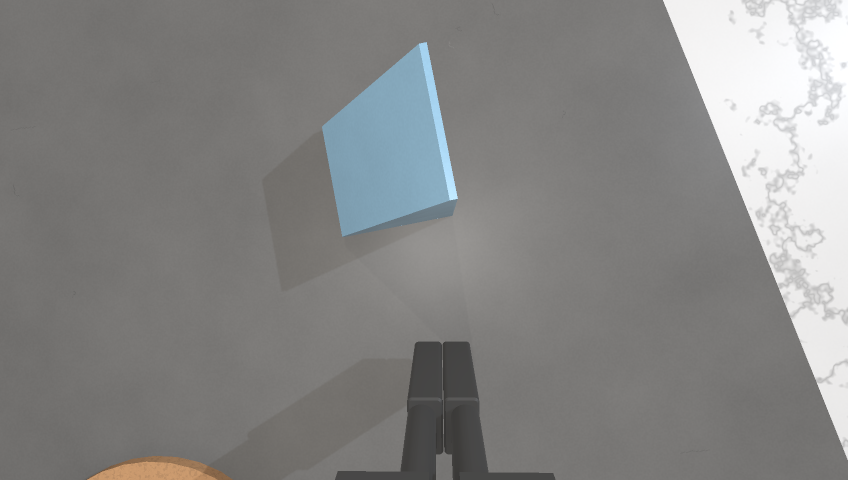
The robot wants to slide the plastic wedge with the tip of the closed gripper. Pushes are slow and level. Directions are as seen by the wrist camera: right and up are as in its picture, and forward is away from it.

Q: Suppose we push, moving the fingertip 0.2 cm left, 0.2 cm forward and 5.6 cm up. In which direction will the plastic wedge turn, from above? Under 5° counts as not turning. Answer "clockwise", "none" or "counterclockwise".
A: counterclockwise

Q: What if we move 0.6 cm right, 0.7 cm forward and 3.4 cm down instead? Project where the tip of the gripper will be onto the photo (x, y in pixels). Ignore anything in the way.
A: [458, 457]

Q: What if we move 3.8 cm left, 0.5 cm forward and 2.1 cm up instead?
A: [328, 296]

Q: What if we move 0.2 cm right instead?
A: [449, 363]
